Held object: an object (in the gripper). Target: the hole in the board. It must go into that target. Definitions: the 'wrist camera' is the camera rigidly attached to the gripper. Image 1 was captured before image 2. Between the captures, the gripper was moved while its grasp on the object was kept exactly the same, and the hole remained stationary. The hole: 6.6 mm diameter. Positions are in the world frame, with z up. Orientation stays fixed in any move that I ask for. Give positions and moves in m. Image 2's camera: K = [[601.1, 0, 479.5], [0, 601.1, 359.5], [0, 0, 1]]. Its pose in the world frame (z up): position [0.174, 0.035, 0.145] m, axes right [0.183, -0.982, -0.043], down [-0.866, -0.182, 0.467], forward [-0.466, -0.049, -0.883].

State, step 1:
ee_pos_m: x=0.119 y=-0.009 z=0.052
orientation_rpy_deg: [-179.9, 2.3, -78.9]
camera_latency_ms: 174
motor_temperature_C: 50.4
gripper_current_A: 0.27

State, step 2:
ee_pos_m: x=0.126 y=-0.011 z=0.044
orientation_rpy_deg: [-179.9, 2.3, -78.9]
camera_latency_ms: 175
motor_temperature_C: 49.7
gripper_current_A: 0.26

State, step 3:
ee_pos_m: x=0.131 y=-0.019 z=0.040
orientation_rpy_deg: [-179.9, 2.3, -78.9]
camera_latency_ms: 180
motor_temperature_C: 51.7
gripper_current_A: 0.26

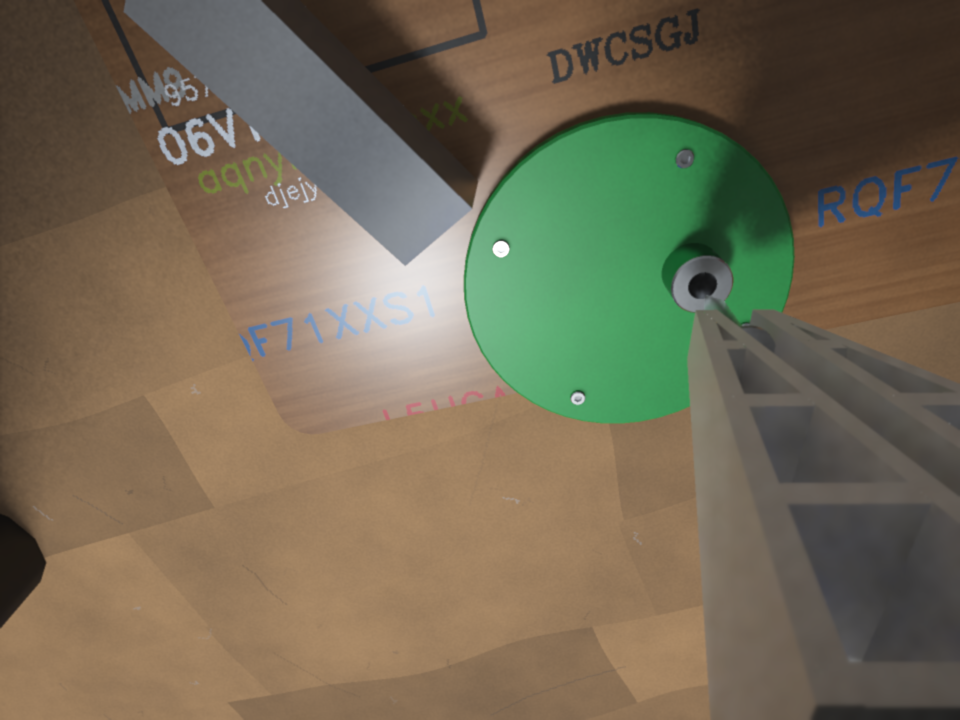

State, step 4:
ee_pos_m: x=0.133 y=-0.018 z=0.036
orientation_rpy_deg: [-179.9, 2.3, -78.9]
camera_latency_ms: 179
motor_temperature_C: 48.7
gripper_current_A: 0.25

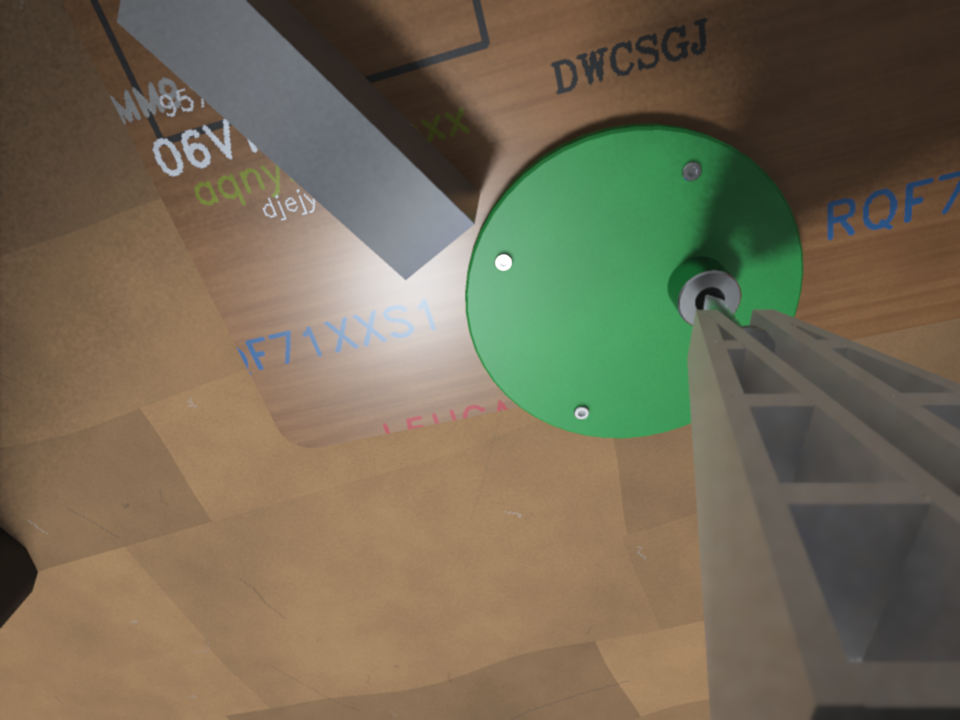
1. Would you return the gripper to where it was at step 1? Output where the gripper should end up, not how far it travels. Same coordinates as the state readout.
x=0.119 y=-0.009 z=0.052
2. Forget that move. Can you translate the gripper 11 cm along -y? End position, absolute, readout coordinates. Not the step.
x=0.133 y=-0.128 z=0.036
